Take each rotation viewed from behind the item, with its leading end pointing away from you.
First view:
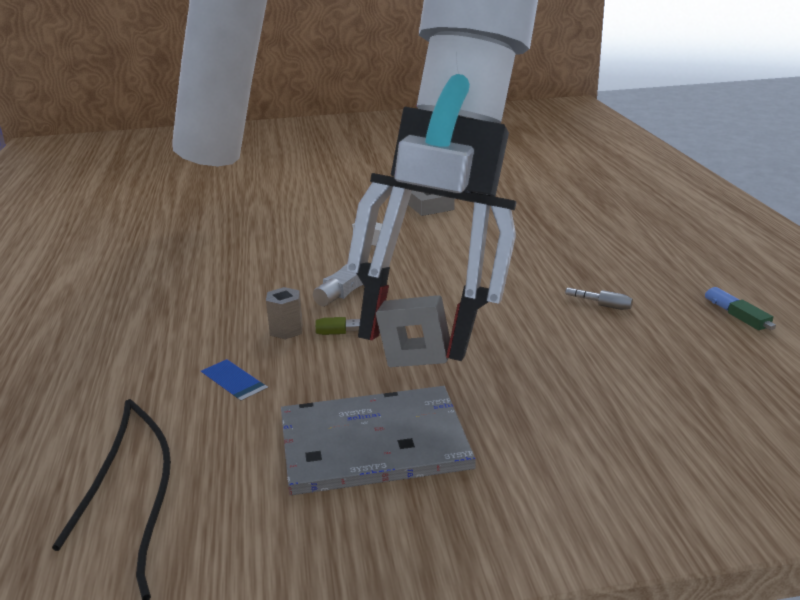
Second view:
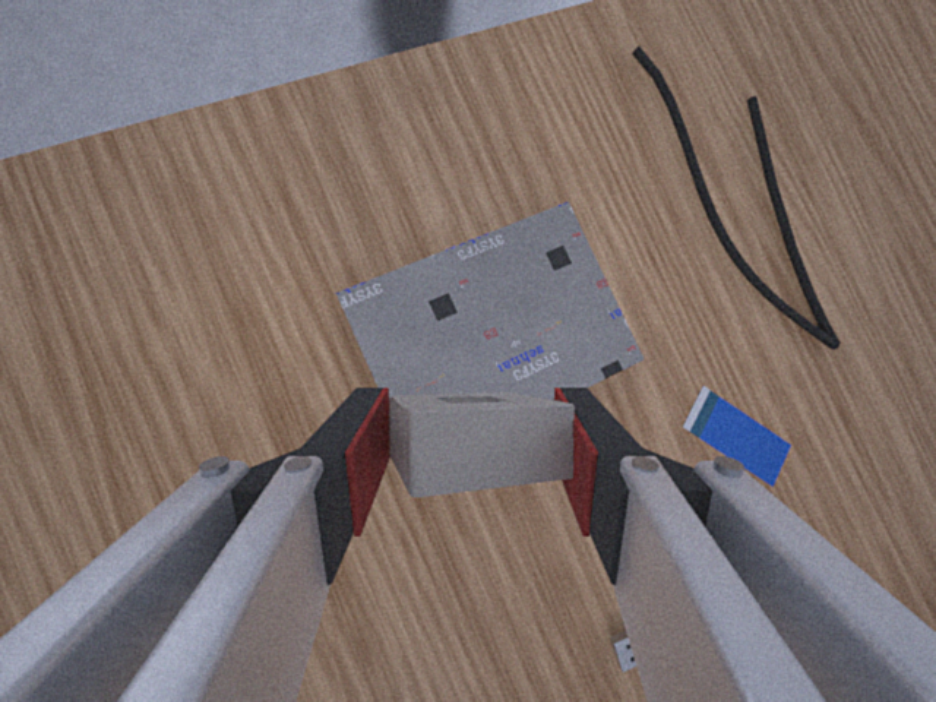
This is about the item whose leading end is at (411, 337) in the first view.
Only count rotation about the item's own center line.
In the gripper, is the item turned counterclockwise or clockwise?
Clockwise
